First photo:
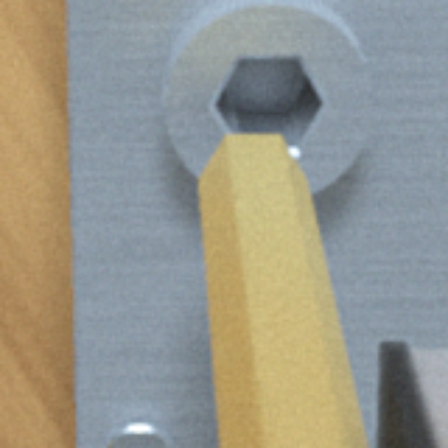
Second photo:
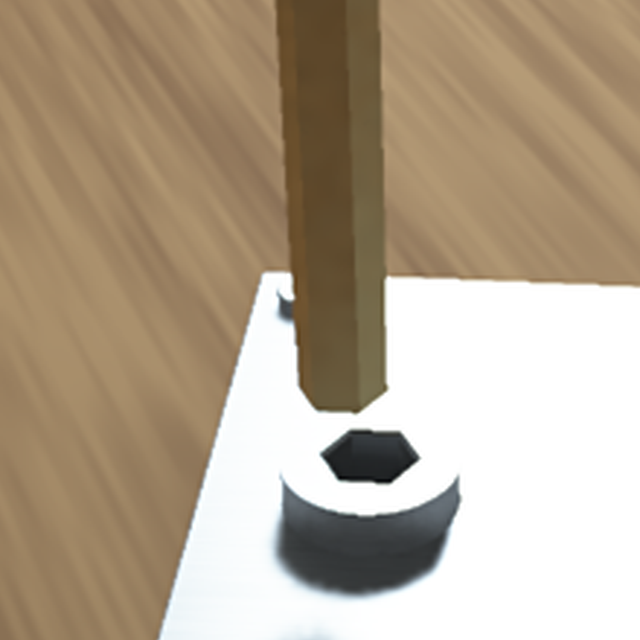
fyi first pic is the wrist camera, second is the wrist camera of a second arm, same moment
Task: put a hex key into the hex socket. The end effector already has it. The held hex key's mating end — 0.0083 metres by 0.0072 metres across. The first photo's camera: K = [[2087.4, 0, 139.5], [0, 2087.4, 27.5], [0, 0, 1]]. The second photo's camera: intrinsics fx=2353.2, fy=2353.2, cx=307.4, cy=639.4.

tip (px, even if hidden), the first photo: x=252, y=176

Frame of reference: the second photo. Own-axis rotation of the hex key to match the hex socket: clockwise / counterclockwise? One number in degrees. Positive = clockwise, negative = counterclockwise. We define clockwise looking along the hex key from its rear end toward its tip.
-0.8
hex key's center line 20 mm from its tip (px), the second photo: x=335, y=196
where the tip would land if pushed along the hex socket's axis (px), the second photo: x=346, y=473
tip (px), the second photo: x=343, y=394

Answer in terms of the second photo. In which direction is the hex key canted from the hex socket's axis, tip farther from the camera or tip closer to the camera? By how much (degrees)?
0.0°
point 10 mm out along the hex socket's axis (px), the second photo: x=367, y=366
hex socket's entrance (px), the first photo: x=269, y=105
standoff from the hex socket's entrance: 8.9 mm
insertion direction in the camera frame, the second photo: [0.04, 0.75, 0.66]
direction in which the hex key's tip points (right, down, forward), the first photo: [0.00, -0.27, 0.96]
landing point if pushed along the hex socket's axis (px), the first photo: x=246, y=139
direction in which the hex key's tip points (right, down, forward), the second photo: [0.04, 0.75, 0.66]

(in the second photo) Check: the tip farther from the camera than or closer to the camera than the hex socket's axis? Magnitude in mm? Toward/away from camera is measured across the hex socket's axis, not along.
2.6 mm closer

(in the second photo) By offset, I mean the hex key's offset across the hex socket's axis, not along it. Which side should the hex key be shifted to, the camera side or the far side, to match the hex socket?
The far side, 2.6 mm.
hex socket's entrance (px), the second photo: x=370, y=456
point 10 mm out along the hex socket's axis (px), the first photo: x=277, y=145
